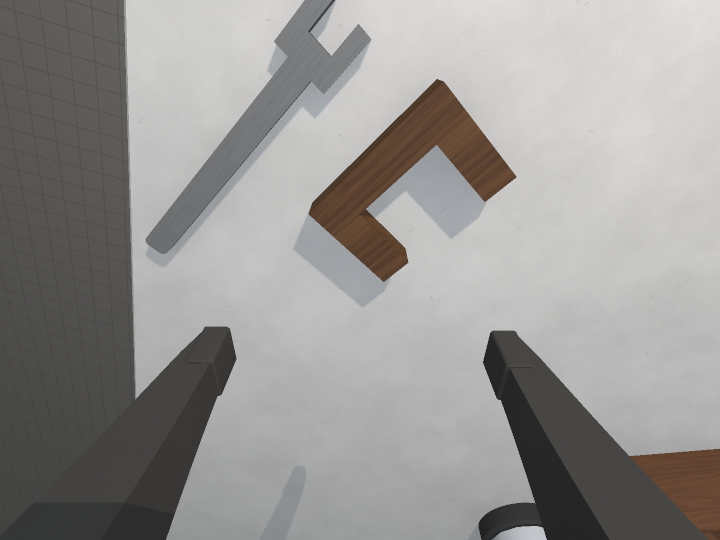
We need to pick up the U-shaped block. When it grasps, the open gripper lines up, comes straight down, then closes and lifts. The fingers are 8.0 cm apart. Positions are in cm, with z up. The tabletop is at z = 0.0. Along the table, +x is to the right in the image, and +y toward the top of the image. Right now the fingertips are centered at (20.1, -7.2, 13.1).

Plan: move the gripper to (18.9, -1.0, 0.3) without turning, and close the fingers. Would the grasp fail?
Yes
